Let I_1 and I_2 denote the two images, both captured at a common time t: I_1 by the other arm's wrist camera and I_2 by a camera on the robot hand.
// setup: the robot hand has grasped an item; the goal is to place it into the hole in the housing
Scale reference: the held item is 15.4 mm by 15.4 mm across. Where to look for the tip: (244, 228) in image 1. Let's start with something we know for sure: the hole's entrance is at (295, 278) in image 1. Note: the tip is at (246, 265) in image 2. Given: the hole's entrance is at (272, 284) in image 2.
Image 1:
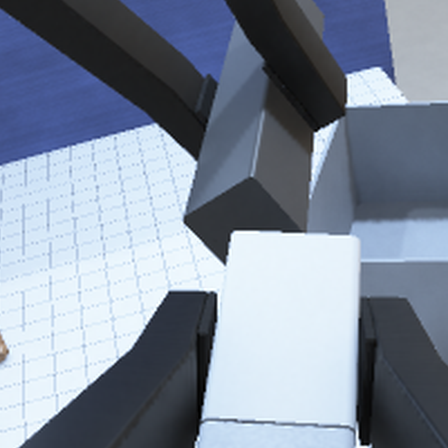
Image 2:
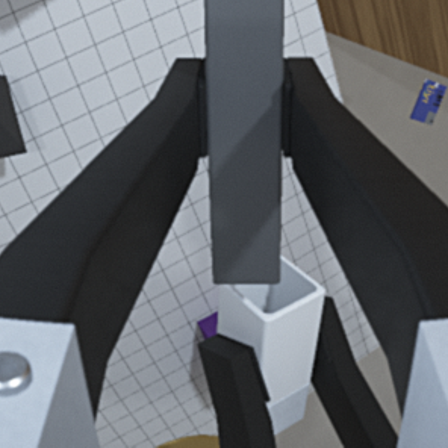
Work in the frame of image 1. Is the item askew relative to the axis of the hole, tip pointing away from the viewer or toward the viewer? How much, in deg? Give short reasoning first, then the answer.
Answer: Tip at (244, 228)
50 mm back along its center line: (268, 88)
If it were straight, that would be at (270, 68)
The difference has a component of 18.9 px away from the viewer
At about 4.05 px/mm, that's 18.9 / 4.05 = 4.7 mm
Its back end leans asin(4.7 / 50) = 5° that way, so its tip points toward the viewer
Answer: toward, 5 degrees
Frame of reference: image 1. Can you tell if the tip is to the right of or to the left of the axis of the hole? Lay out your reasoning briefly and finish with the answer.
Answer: Tip at (244, 228), hole at (295, 278)
Gap along the axis ≈ 10.9 mm
Pushed straight in, it lands at (237, 274)
Its miss has a component of 58.1 px to the left
Scale that way ≈ 6.34 px/mm
Offset = 58.1 / 6.34 = 9.2 mm
Answer: left
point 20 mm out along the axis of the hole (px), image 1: (302, 198)
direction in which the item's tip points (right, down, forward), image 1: [-0.03, 0.57, -0.82]
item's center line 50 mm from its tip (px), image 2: (244, 66)
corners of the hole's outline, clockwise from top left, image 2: (224, 278), (276, 254), (320, 289), (267, 316)
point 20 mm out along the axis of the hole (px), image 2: (278, 221)
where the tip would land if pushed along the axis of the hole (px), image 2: (243, 298)
